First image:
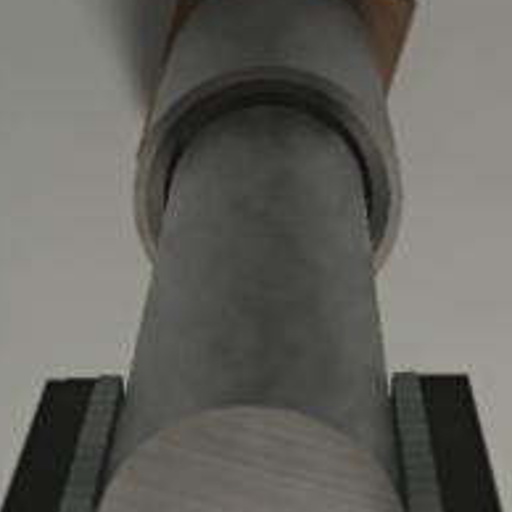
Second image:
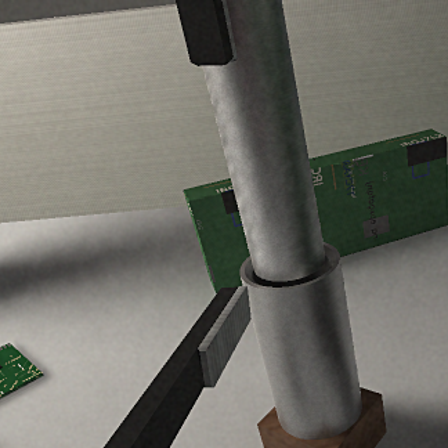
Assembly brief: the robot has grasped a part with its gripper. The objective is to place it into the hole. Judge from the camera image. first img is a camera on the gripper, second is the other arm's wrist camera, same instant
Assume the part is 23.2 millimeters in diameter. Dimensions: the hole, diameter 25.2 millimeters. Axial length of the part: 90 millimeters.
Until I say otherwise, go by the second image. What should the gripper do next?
It's lined up and straight, so push it straight in.
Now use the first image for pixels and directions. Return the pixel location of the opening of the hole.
(267, 202)
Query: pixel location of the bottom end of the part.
(267, 202)
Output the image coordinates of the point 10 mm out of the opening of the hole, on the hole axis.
(266, 226)
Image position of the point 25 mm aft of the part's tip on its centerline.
(264, 269)
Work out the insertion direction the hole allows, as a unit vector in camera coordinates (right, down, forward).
[0.03, -0.44, 0.90]
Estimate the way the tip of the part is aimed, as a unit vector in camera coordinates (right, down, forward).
[0.03, -0.44, 0.90]
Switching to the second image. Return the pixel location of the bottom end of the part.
(289, 262)
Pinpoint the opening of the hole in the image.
(290, 263)
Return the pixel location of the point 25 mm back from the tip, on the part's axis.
(274, 188)
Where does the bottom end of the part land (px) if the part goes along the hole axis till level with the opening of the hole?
(289, 263)
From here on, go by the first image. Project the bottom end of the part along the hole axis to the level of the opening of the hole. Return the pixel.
(267, 202)
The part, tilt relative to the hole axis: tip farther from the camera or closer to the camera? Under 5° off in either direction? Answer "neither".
neither
